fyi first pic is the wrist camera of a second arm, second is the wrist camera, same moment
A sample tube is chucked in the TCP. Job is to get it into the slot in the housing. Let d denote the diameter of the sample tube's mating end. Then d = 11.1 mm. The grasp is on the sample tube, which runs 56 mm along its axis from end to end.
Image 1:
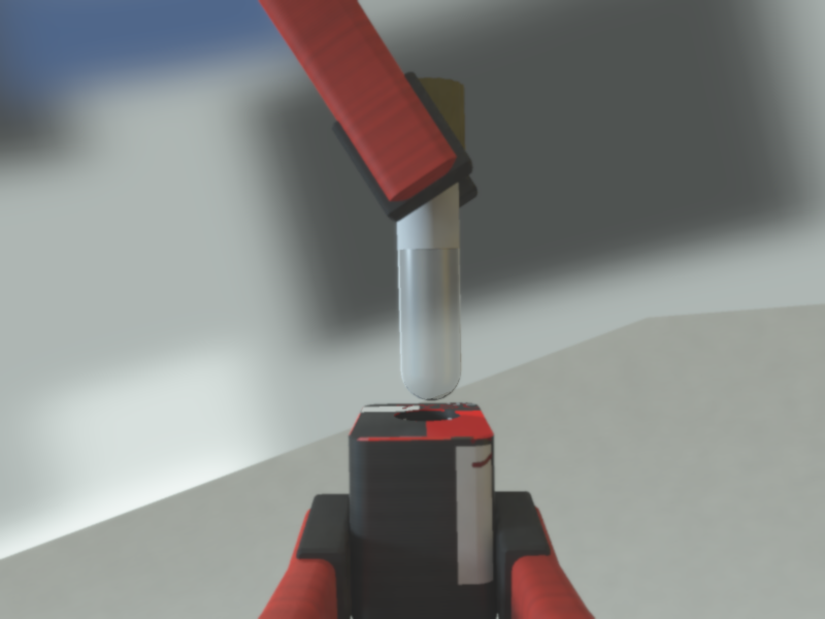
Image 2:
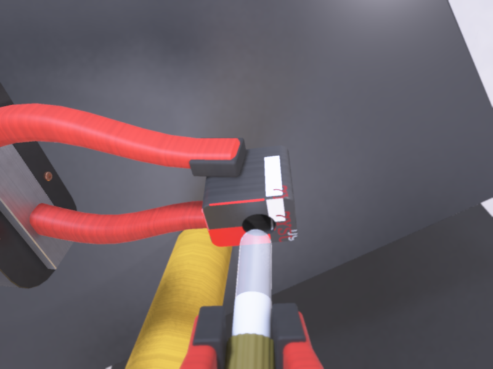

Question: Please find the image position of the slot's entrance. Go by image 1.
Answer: (427, 414)
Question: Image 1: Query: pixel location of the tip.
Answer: (431, 399)
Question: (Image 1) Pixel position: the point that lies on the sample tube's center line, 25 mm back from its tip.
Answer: (428, 263)
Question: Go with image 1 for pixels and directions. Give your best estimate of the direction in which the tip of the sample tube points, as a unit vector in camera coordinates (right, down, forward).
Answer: [0.02, 1.00, 0.07]
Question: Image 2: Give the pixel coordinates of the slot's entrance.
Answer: (259, 225)
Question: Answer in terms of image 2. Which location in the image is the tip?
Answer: (256, 233)
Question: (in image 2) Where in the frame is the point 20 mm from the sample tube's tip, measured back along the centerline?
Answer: (254, 281)
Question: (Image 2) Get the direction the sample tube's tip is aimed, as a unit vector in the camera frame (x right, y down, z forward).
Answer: [0.05, -0.67, 0.74]
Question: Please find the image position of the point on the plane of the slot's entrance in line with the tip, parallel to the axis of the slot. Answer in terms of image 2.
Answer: (256, 227)
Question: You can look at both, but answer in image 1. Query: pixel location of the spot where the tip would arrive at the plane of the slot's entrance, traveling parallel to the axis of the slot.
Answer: (432, 415)
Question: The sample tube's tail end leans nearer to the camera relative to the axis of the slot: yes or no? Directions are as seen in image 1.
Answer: yes
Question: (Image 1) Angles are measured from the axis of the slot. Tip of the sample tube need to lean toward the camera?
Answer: Yes
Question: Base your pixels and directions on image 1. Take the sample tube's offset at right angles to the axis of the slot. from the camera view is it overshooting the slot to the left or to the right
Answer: to the right
